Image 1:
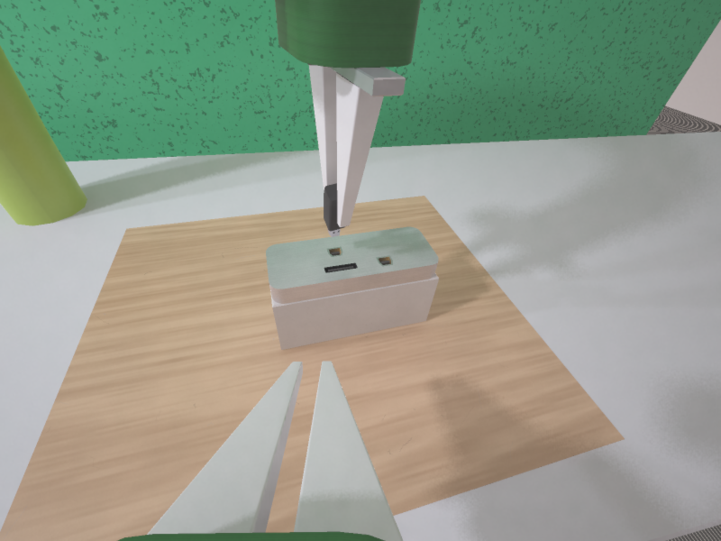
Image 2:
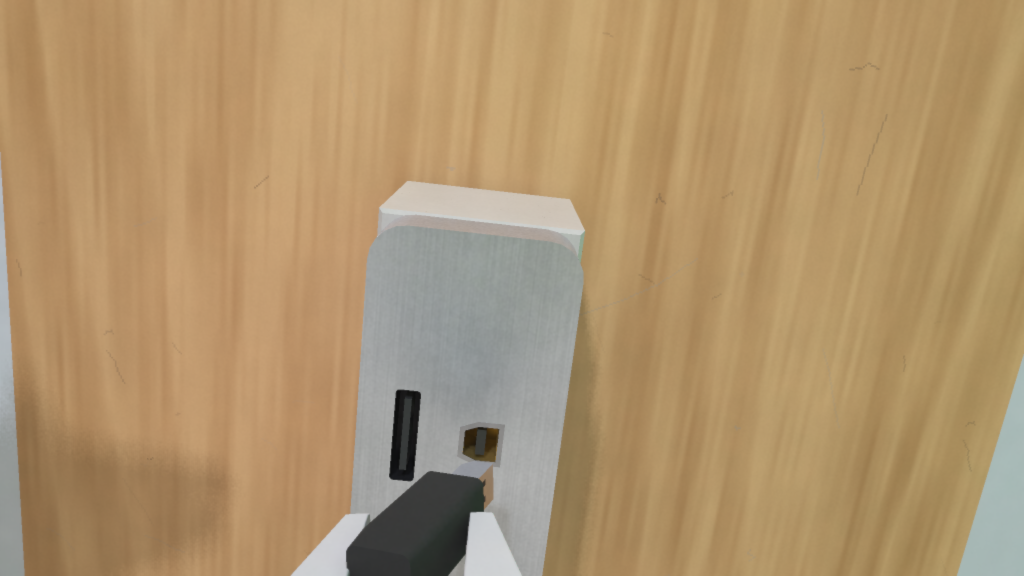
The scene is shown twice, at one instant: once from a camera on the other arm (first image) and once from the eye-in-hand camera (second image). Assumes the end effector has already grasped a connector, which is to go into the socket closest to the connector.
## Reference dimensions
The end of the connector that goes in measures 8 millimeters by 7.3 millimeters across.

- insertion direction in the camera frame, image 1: [-0.03, 0.73, 0.68]
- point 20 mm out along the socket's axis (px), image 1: (335, 230)
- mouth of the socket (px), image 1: (335, 252)
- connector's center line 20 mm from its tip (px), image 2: (438, 519)
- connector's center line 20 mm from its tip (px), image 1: (335, 215)
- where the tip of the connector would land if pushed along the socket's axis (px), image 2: (481, 440)
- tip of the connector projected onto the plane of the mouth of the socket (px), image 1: (334, 252)
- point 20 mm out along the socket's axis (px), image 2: (476, 486)
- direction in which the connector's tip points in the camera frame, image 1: [-0.08, 0.45, 0.89]

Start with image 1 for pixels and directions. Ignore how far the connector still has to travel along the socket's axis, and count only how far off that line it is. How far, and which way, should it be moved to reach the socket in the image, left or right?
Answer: 1 mm right

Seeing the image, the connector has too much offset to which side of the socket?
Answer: The left
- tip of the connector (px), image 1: (334, 232)
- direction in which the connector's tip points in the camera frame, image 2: [0.33, -0.17, 0.93]
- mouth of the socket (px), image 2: (480, 443)
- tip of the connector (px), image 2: (477, 478)

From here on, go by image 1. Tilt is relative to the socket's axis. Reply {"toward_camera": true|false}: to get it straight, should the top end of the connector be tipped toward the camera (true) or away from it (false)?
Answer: {"toward_camera": false}

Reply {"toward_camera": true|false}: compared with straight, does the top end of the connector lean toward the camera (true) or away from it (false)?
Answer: {"toward_camera": true}

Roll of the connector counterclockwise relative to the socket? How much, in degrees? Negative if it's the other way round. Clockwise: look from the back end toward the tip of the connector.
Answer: 7

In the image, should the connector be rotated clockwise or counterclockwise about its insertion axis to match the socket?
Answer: clockwise

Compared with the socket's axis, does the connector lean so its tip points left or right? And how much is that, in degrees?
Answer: 2° left

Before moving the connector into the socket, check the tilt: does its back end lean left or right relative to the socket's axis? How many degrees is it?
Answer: 2° right

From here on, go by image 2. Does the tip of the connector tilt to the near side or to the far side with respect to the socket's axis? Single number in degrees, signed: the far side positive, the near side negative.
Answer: 3

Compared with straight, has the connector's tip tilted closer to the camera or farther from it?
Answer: Farther from the camera.

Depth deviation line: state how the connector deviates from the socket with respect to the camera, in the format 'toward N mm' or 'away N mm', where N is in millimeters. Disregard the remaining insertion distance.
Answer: toward 1 mm

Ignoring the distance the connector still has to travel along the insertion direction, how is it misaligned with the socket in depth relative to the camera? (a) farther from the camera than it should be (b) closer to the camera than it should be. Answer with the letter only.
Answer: b
